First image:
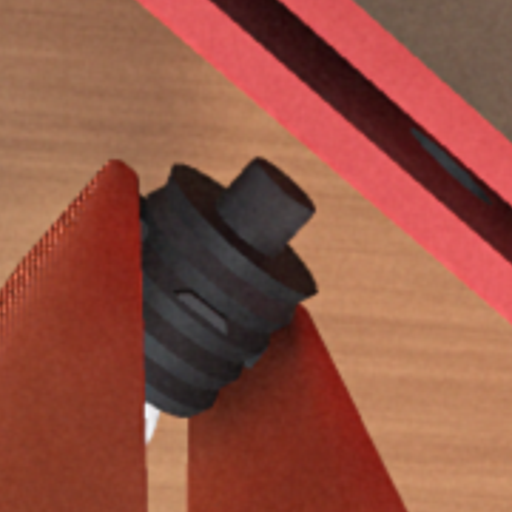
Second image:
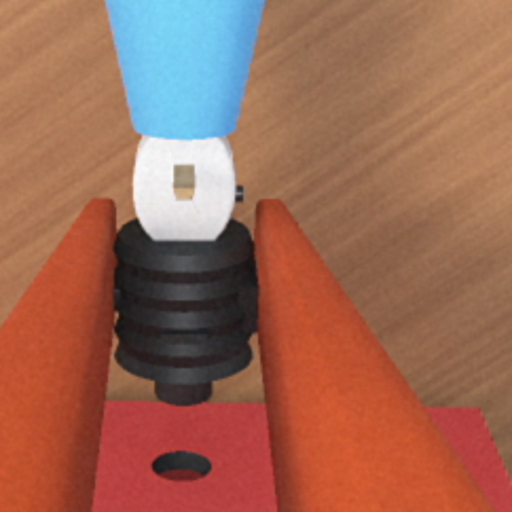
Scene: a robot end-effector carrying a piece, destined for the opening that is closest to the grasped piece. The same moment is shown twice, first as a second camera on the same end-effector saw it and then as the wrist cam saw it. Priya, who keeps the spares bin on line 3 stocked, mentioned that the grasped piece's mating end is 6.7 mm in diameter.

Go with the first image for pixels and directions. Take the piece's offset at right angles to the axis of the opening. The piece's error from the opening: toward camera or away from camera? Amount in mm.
Toward camera, 1.4 mm.
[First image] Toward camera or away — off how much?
1.4 mm toward the camera.
